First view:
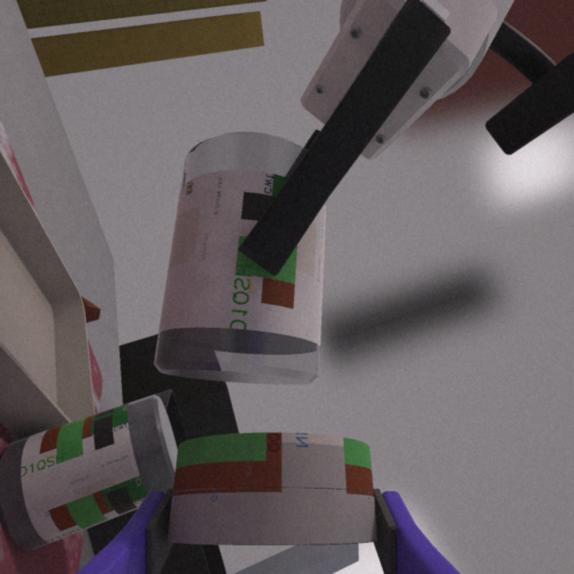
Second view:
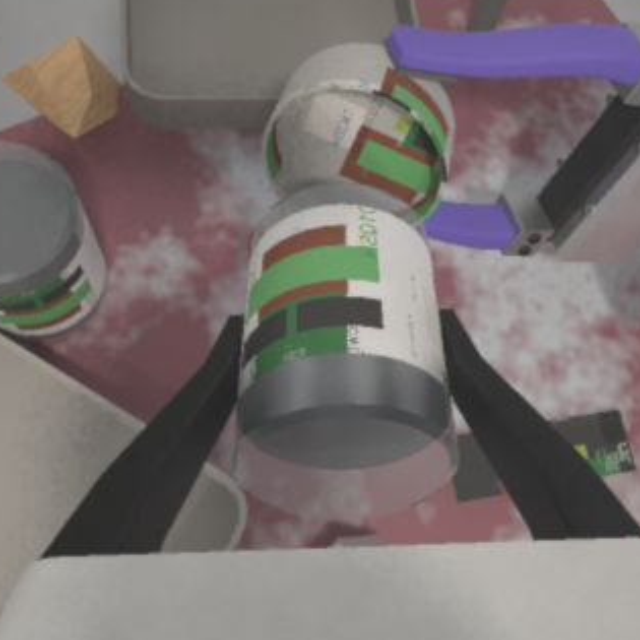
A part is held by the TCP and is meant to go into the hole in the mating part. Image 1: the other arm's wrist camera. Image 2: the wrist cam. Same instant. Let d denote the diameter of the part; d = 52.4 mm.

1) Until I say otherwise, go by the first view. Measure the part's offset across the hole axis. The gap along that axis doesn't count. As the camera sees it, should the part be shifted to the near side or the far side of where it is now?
the far side
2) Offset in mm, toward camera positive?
4.2 mm
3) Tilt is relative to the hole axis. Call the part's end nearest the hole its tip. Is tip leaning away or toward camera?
away
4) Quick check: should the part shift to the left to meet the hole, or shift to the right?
It should shift to the right.
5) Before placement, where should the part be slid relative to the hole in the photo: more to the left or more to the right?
It should be slid more to the right.
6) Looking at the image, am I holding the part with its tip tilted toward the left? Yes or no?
Yes
